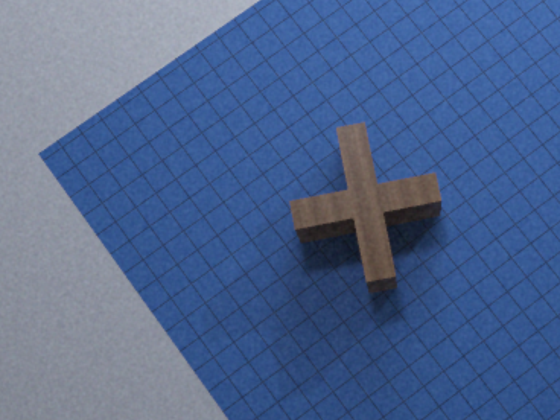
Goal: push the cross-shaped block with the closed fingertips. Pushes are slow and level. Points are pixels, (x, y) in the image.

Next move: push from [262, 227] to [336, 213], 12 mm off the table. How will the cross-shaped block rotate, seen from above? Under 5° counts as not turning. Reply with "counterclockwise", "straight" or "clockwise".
straight
